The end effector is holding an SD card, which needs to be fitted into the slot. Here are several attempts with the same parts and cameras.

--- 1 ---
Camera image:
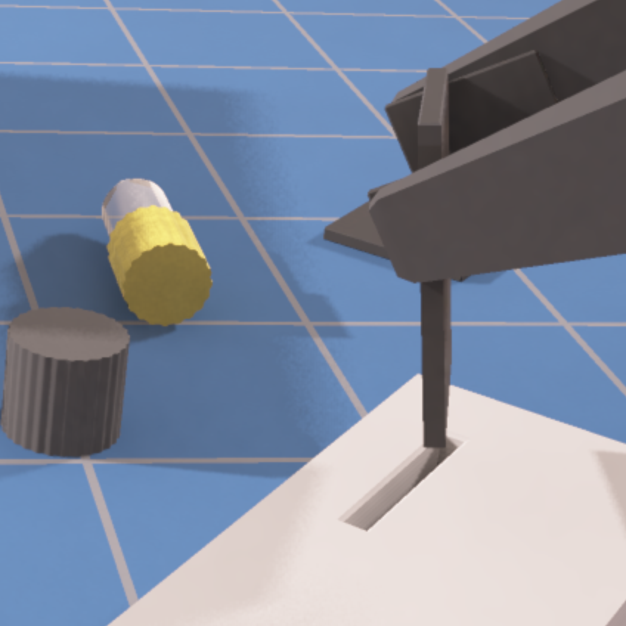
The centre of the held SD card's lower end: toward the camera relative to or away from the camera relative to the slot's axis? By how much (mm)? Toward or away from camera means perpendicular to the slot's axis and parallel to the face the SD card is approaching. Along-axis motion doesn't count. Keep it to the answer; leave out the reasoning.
Toward, 1 mm

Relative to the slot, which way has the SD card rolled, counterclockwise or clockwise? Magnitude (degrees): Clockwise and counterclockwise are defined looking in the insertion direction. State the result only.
Counterclockwise, 22 degrees

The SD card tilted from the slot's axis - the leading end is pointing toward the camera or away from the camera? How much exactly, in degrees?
Toward, 4 degrees

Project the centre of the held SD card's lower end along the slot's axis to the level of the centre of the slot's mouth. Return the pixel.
[423, 485]

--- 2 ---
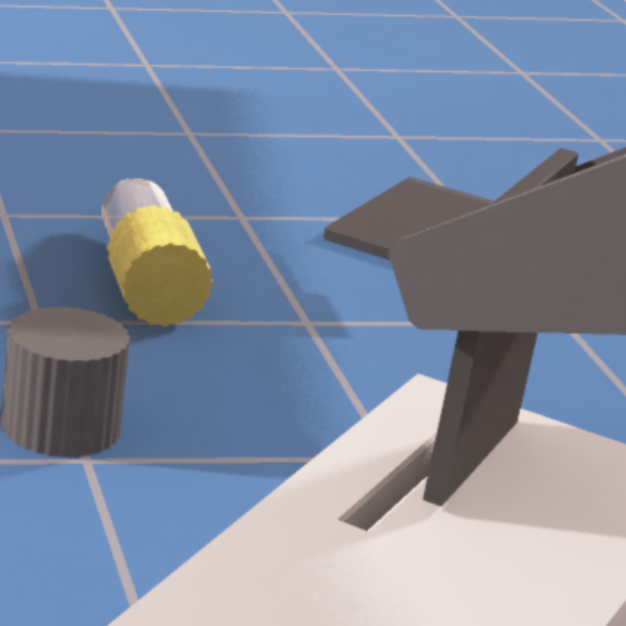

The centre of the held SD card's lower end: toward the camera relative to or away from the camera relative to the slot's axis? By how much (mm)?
Away, 5 mm

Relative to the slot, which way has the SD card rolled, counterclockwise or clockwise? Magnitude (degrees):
Counterclockwise, 3 degrees

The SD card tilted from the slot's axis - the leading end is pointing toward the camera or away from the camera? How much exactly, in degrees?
Toward, 1 degree

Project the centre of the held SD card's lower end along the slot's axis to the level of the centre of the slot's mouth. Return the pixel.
[470, 465]

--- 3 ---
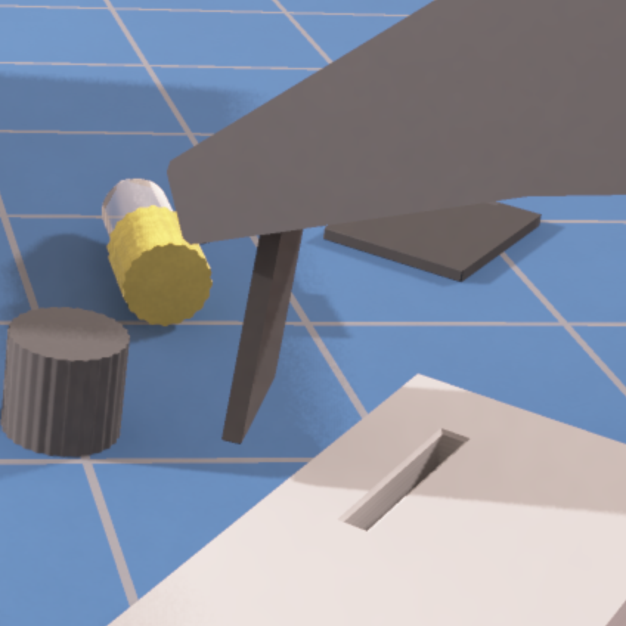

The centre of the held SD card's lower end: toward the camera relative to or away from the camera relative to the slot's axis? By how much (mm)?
Away, 6 mm

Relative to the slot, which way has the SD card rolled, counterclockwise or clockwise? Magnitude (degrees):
Counterclockwise, 19 degrees

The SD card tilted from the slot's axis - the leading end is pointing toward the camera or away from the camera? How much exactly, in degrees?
Toward, 8 degrees

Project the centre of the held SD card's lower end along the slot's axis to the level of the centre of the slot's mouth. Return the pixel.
[247, 423]

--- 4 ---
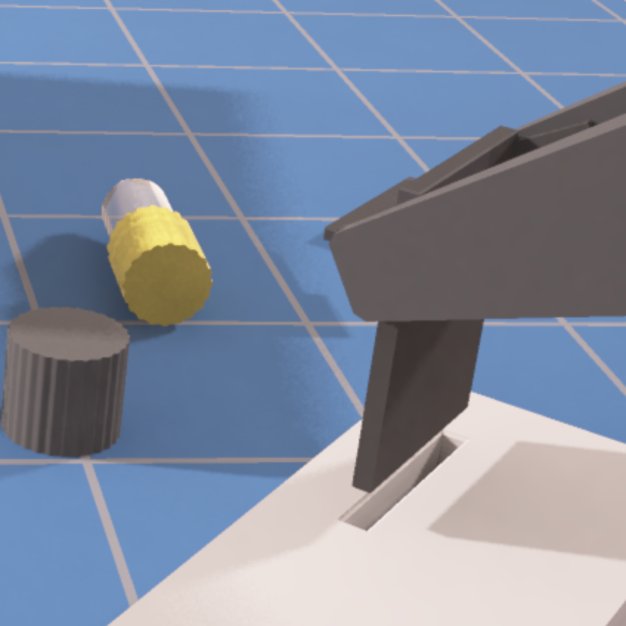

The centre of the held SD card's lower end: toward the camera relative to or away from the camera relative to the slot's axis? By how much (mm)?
0 mm

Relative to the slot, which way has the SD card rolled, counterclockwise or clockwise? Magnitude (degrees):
0 degrees

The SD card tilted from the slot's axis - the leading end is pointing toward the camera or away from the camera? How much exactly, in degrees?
0 degrees

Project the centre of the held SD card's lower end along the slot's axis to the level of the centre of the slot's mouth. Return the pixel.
[406, 477]

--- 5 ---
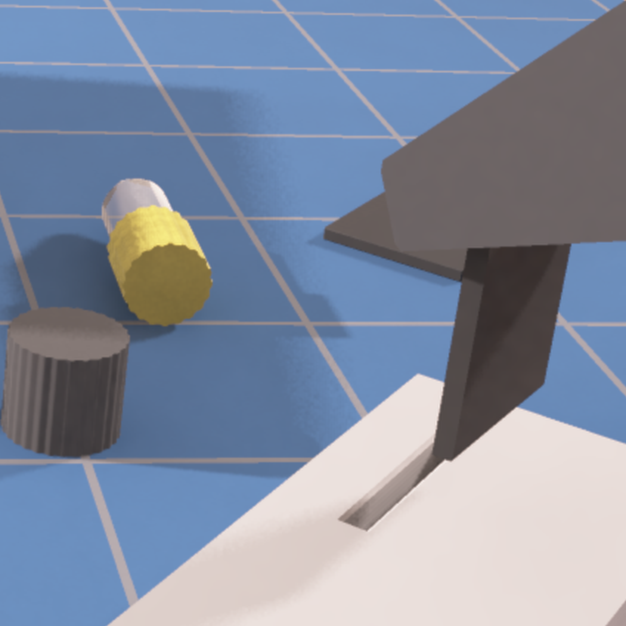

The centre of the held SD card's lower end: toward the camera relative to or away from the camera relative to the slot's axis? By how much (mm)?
Toward, 2 mm

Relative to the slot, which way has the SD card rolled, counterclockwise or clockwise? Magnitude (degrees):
0 degrees

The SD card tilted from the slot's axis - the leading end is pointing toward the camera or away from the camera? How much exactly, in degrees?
Toward, 2 degrees

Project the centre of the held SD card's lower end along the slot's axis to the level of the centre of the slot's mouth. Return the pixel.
[475, 498]

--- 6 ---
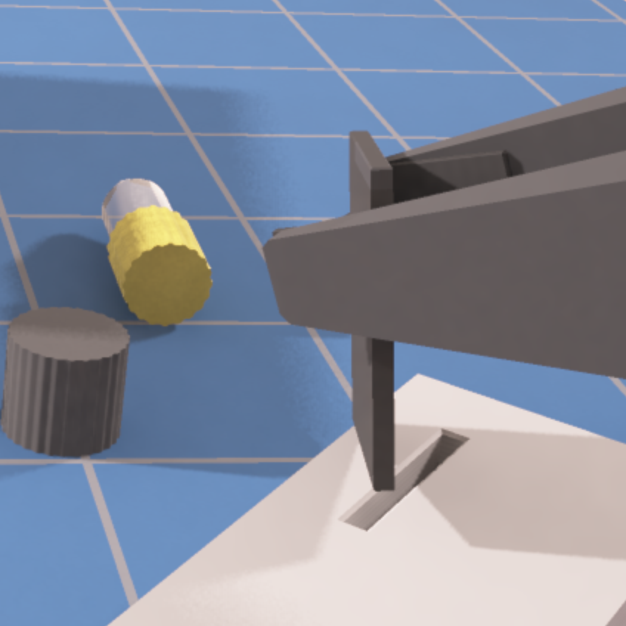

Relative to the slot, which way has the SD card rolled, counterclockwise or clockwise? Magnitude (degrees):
Counterclockwise, 30 degrees

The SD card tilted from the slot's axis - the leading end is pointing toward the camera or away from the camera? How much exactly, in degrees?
Toward, 10 degrees

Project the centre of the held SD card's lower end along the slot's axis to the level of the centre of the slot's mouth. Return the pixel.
[369, 475]

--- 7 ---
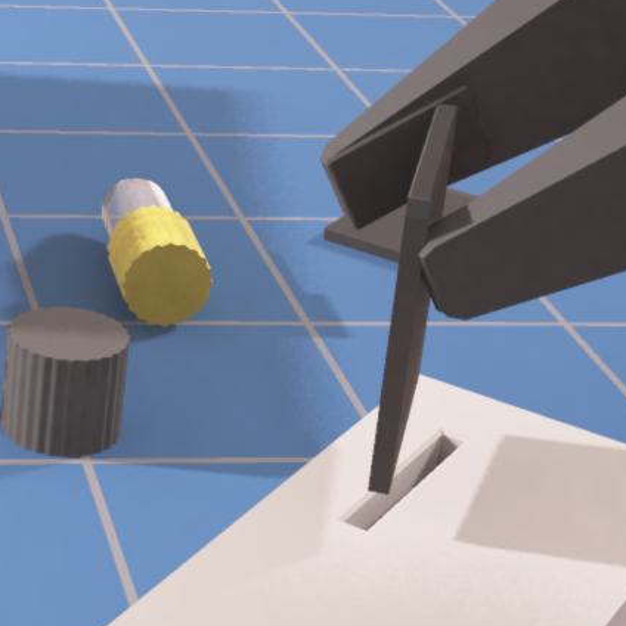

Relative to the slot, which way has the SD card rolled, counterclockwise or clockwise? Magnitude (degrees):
Counterclockwise, 18 degrees

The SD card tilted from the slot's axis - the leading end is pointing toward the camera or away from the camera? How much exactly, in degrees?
Away, 3 degrees

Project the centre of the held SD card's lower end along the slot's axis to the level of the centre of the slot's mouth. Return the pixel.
[387, 474]
